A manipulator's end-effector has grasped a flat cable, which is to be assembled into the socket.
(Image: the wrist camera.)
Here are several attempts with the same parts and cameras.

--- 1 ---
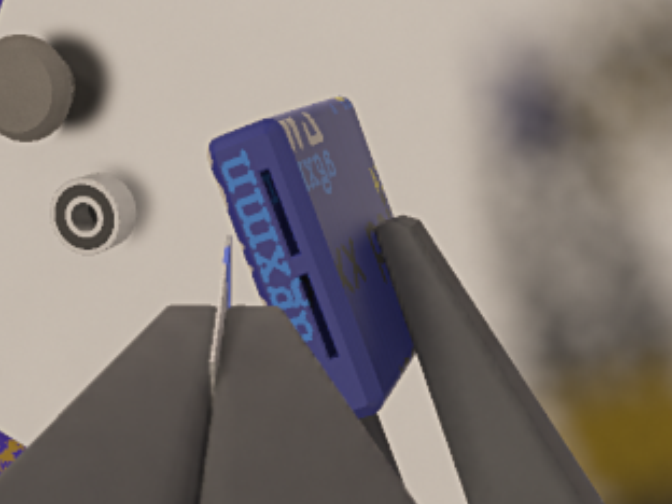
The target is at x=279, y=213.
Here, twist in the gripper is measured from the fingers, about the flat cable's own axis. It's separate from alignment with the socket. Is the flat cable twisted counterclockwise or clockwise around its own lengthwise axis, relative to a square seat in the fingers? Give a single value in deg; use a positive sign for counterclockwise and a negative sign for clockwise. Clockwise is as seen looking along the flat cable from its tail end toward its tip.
0

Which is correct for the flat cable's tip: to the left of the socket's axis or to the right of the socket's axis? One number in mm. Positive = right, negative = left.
2

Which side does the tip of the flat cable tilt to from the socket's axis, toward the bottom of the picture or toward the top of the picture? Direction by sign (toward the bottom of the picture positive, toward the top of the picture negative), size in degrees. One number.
-7

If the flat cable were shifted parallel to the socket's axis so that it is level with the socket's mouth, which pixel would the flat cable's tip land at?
x=290, y=240

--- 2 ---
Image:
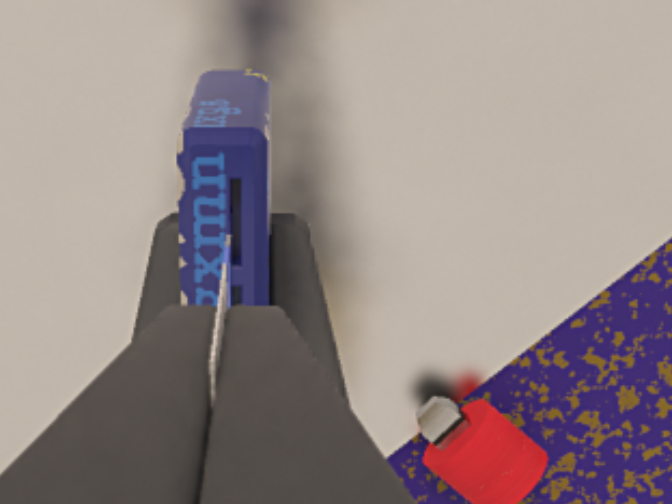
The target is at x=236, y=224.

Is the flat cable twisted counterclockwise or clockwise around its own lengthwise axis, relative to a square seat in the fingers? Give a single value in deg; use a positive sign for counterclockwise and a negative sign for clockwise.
0

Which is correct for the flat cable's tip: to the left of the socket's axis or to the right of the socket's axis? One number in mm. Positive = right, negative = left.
0

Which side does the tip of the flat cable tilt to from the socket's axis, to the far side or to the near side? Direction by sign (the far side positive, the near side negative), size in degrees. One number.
0

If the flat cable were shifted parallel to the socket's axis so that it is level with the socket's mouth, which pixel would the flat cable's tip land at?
x=236, y=224

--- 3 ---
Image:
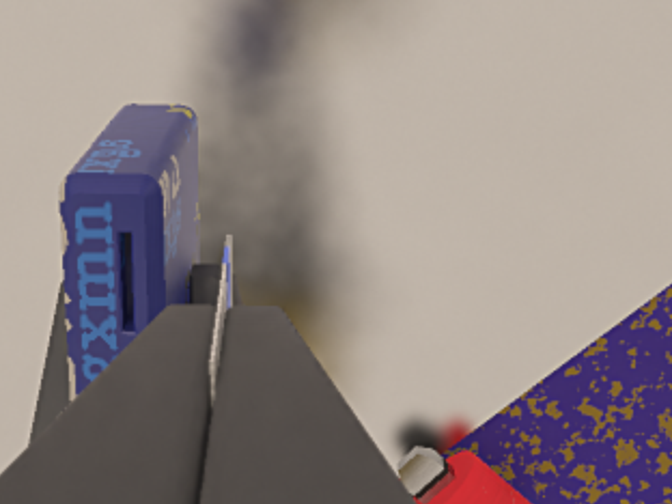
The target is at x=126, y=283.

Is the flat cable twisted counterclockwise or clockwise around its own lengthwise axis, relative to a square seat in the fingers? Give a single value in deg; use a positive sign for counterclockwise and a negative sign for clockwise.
0

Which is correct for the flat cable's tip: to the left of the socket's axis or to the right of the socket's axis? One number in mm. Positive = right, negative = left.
12

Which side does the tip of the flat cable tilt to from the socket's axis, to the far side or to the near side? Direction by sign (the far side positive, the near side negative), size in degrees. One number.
0

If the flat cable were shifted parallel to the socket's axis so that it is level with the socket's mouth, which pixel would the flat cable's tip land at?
x=229, y=281

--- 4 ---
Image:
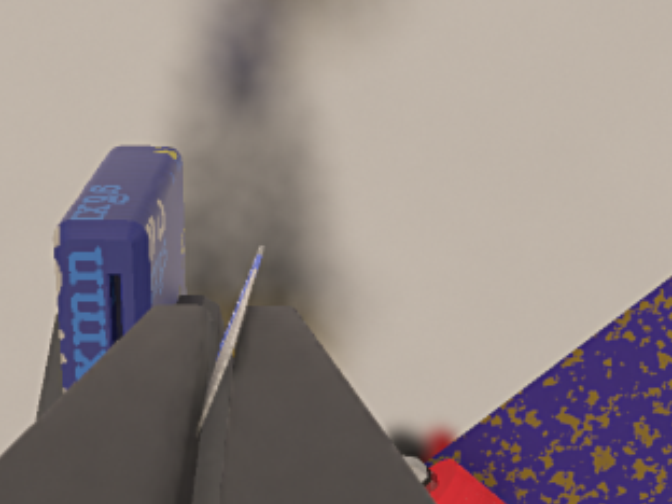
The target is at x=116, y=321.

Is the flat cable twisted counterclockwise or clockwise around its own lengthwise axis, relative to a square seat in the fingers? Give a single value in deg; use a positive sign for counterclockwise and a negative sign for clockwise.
-21

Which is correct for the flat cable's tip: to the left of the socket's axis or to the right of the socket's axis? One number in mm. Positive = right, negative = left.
15

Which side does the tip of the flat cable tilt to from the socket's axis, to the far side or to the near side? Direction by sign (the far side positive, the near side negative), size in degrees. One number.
3

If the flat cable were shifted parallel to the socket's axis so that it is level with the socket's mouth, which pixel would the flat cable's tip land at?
x=248, y=264

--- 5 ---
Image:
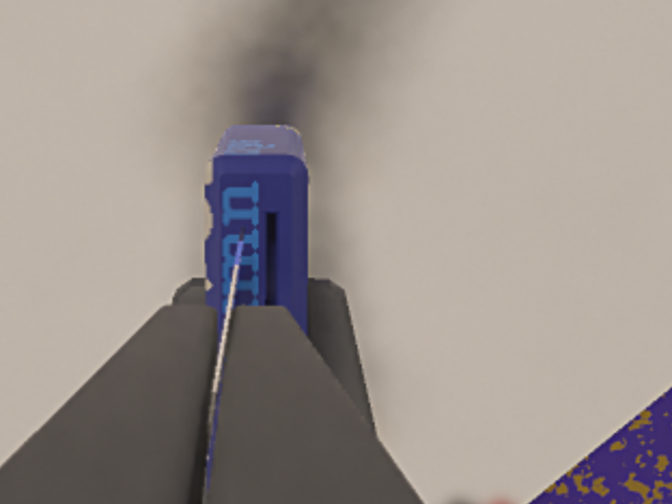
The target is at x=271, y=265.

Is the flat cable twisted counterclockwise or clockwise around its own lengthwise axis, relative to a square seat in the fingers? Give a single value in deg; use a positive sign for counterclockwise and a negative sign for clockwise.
-8

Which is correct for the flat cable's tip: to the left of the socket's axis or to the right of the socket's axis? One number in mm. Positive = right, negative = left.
-4

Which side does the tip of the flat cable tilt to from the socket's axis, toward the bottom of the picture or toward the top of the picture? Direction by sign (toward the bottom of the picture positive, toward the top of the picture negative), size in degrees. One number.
-15

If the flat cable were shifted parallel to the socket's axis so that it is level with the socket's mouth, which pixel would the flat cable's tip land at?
x=237, y=267

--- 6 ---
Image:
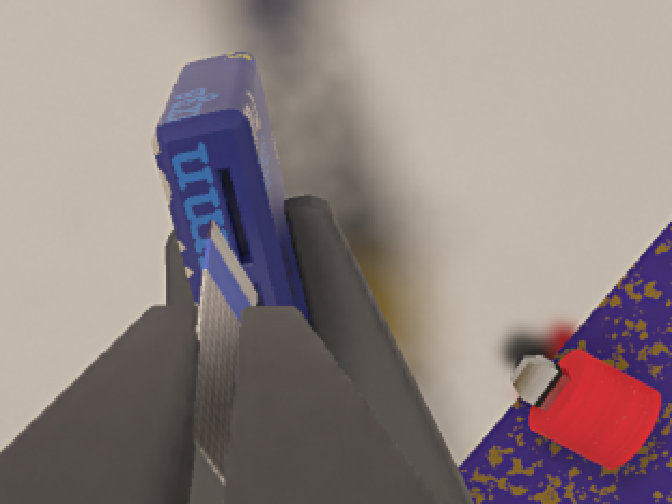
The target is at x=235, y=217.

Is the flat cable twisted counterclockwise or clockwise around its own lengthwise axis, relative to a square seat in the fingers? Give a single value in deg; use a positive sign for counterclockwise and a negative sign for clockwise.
25

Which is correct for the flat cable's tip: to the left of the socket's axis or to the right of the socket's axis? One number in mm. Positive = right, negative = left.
0

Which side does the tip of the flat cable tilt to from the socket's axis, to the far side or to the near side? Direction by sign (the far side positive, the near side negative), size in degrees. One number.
-15

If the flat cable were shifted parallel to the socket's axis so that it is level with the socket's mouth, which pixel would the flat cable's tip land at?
x=236, y=234
